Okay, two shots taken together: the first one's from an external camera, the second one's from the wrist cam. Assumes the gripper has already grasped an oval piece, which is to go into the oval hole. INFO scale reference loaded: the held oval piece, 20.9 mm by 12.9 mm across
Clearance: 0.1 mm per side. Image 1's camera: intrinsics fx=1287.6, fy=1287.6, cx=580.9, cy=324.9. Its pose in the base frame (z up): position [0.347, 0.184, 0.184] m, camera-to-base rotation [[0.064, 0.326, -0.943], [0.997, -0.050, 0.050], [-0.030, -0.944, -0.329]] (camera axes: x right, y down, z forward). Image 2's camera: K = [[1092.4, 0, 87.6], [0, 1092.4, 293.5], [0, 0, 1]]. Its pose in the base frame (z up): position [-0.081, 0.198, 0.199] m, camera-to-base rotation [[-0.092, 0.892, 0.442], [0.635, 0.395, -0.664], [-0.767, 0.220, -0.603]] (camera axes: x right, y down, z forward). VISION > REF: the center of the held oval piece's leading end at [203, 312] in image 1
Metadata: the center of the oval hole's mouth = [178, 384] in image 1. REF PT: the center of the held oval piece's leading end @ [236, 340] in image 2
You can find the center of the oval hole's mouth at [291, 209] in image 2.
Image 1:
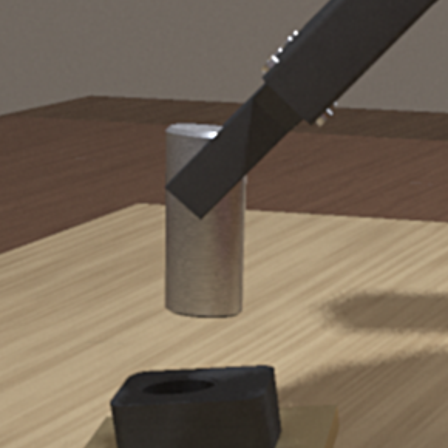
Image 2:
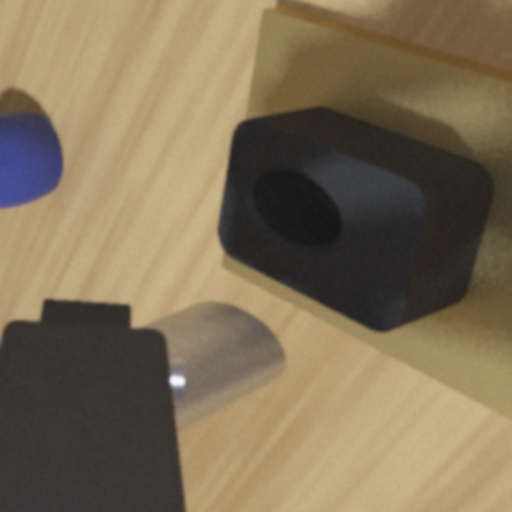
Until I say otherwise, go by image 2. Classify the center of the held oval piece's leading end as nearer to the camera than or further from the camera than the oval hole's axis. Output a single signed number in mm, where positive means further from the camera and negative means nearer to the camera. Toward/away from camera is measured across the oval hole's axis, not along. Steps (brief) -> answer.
Image 2: tip at [236, 340], oval hole at [291, 209]
Image 1: tip at [203, 312], oval hole at [178, 384]
Let g be the gap along the axis, d the offset away from image 2's camera, and s the offset downward in image 2
s ≈ 18.7 mm
In image 2 it looks 14.0 mm out along the axis: 0.66 g + 0.75 d - 0.05 s = 14.0
In image 1 it looks 18.8 mm out along the axis: 0.94 g - 0.12 d - 0.32 s = 18.8
Solving: g = 26.0 mm, d = -3.0 mm
So: -3.0

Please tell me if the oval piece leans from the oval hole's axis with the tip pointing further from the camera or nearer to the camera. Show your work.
If it were straight, the oval piece would be seen about 46° from end-on
It's seen about 39° from end-on
Its rear end leans 46 - 39 = 7° nearer to the camera, so its tip points further from the camera
So: further

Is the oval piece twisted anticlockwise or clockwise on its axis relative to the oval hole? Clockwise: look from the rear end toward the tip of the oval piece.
anticlockwise

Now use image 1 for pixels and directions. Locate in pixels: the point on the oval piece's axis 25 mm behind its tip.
[205, 224]

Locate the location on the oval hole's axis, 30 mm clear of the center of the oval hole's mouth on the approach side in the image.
[164, 287]

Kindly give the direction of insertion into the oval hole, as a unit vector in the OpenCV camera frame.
[0.03, 0.94, 0.33]

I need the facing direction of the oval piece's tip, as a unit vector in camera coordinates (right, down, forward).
[-0.10, 0.95, 0.29]

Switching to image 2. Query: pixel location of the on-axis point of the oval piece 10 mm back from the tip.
[199, 358]

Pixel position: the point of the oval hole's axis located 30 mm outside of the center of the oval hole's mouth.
[172, 241]

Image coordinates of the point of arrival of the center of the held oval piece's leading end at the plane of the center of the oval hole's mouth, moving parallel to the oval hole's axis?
[336, 304]

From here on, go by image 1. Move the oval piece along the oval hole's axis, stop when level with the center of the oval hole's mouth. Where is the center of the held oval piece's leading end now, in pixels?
[215, 399]
